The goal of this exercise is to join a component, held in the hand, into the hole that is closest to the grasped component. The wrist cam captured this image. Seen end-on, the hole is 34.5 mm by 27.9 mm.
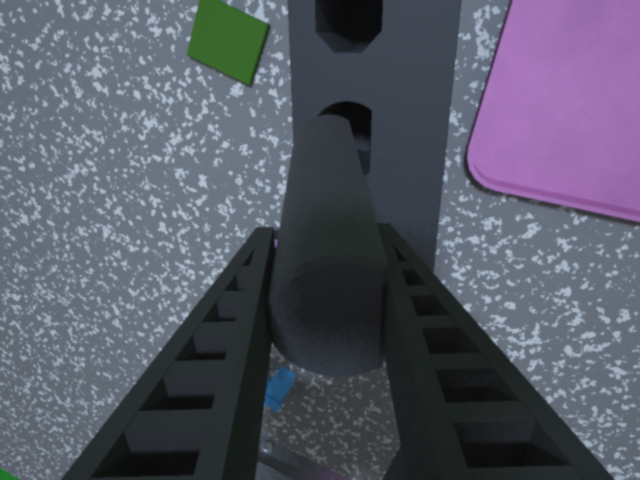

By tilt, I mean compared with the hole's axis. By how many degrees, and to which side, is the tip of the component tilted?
15° to the left
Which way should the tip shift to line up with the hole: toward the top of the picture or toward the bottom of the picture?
Up
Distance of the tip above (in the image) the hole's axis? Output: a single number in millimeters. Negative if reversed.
-2
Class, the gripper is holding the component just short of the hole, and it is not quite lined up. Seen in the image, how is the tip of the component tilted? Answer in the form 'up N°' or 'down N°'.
up 3°
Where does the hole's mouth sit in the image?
(347, 141)
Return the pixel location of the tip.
(328, 150)
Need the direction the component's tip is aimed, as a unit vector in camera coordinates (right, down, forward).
[-0.01, -0.47, 0.88]
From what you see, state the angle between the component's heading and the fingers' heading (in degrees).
0°
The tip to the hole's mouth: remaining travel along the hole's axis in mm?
9 mm
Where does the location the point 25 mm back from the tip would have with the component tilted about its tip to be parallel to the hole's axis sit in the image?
(312, 165)
